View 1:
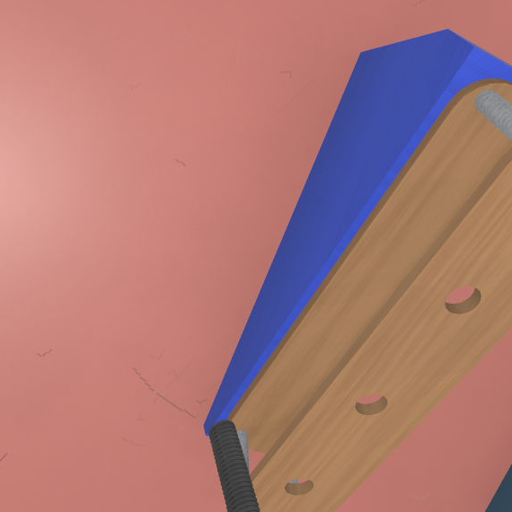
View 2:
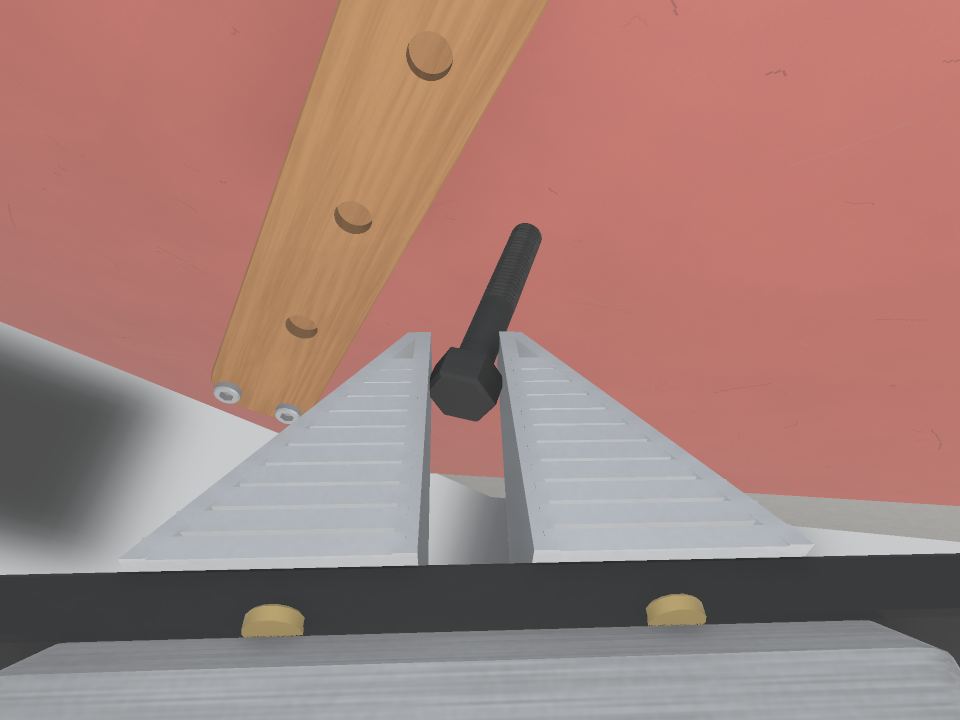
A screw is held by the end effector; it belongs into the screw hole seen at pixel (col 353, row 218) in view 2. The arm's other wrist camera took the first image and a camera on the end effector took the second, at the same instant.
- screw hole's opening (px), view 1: (371, 404)
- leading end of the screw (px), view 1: (221, 428)
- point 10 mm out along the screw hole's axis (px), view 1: (382, 445)
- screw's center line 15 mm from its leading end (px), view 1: (239, 494)
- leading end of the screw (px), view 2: (526, 235)
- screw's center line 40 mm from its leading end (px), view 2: (463, 386)
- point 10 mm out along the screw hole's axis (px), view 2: (342, 248)
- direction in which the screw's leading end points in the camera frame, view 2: [0.28, -0.69, 0.67]
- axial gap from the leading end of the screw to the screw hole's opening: 3.1 mm
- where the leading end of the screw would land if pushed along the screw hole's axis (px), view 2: (526, 226)
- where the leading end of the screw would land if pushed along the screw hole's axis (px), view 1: (221, 416)

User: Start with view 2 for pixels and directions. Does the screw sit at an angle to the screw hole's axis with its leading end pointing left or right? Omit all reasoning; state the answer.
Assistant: right

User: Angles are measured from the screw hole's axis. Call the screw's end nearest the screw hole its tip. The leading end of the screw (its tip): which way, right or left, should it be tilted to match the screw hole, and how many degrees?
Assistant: Left, 14°
